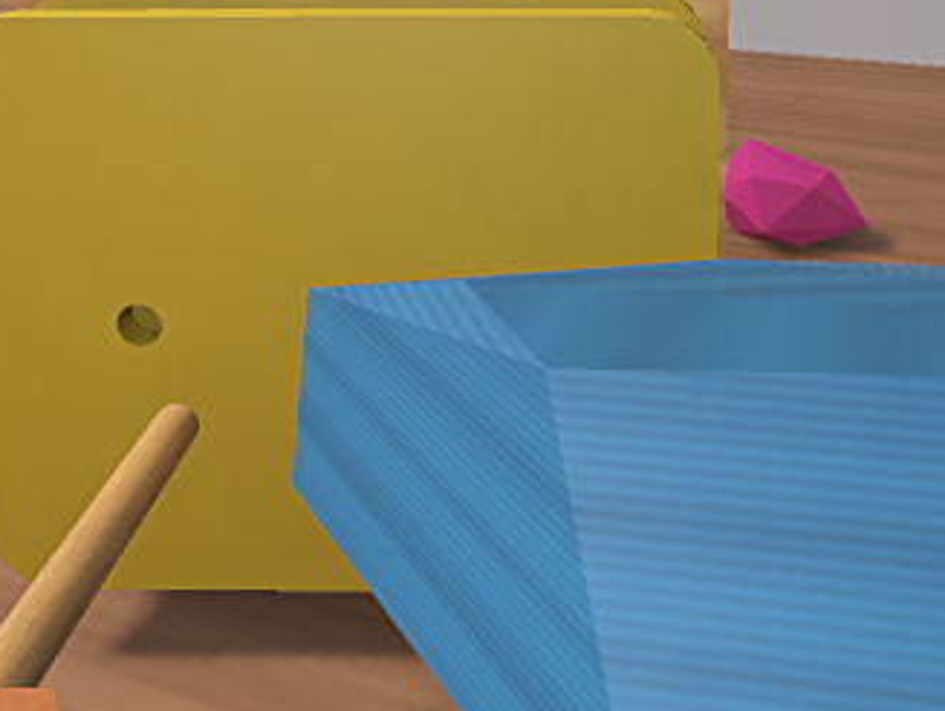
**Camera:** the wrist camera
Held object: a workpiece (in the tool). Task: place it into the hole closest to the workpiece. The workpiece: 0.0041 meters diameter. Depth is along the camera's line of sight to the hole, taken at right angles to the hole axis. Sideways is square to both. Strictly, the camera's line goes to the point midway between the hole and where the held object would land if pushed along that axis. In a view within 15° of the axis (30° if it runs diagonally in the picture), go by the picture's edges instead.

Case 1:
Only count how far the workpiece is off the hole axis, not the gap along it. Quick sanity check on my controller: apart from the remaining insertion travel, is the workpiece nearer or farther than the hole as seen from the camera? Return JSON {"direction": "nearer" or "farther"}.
{"direction": "farther"}
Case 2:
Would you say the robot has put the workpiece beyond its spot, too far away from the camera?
Yes
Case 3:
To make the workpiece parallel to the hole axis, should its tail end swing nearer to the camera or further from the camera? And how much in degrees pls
8° further
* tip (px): [177, 425]
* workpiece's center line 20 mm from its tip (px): [109, 524]
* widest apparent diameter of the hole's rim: 45 px
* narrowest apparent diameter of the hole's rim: 41 px
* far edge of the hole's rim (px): [127, 341]
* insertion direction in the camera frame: [0.01, -0.20, 0.98]
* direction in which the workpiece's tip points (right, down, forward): [-0.06, -0.09, 0.99]
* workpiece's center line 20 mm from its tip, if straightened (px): [92, 551]
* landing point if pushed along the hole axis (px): [200, 390]
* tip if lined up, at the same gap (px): [112, 356]
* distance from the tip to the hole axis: 8.8 mm
